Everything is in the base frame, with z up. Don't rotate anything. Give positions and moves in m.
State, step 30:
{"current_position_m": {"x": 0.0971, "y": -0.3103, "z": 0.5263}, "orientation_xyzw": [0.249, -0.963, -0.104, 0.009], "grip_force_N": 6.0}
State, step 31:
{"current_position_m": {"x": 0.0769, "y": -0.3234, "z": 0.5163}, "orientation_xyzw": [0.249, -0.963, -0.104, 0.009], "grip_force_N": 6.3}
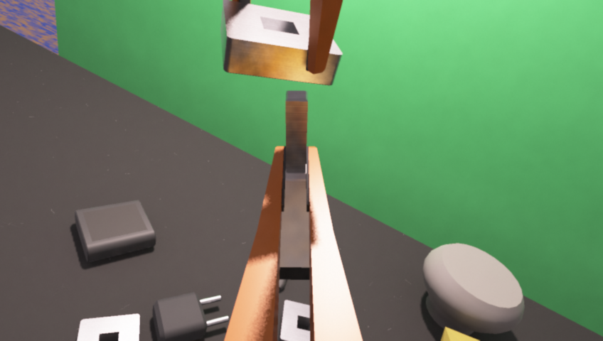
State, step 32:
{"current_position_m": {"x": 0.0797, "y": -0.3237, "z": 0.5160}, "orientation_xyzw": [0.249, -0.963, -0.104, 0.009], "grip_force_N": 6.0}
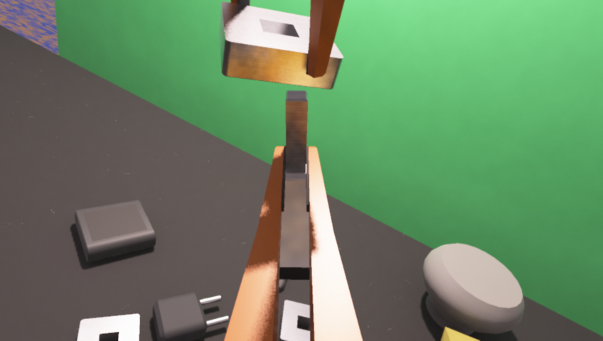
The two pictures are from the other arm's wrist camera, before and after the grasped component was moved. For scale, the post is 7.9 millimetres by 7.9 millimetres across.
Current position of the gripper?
{"x": 0.0797, "y": -0.3237, "z": 0.5160}
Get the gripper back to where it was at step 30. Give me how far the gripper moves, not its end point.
{"x": 0.0174, "y": 0.0134, "z": 0.0103}
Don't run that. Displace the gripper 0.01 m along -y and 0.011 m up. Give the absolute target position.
{"x": 0.0797, "y": -0.3337, "z": 0.5270}
